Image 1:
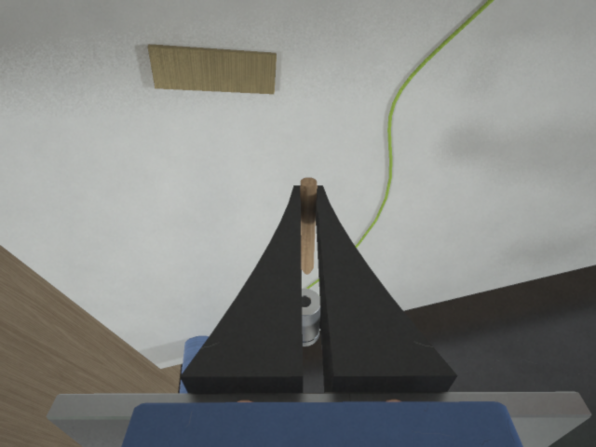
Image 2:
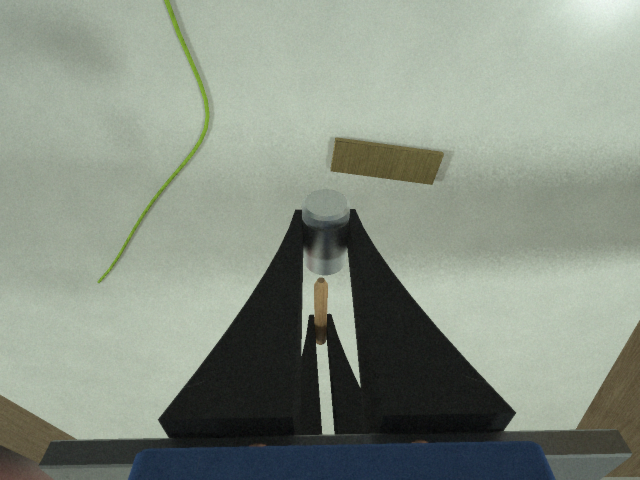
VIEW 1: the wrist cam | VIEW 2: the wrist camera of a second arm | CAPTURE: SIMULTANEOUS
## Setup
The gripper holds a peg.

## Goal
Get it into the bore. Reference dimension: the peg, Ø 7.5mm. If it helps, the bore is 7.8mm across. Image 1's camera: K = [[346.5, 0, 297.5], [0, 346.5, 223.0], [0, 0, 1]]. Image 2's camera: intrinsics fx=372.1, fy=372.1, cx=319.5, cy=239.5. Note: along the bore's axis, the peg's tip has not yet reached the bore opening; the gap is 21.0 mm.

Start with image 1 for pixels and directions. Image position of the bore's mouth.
(304, 301)

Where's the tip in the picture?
(307, 271)

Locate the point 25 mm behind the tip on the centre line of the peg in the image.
(307, 239)

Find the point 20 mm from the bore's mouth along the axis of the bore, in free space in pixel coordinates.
(304, 279)

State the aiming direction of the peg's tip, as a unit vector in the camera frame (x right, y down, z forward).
[0.01, 0.75, 0.66]

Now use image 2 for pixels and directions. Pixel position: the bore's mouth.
(324, 259)

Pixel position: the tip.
(321, 280)

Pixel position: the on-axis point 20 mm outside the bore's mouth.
(324, 285)

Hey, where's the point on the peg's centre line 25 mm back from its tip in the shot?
(320, 307)

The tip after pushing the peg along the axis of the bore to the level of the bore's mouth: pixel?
(321, 252)

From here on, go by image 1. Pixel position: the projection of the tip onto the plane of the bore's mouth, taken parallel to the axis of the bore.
(306, 295)

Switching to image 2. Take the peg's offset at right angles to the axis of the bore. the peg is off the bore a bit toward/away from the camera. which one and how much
away, 4.3 mm

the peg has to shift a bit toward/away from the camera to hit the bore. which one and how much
toward, 4.3 mm

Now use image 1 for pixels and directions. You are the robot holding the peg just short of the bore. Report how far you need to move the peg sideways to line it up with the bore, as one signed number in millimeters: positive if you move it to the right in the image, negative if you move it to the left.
-1.2 mm

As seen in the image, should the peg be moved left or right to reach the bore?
Left
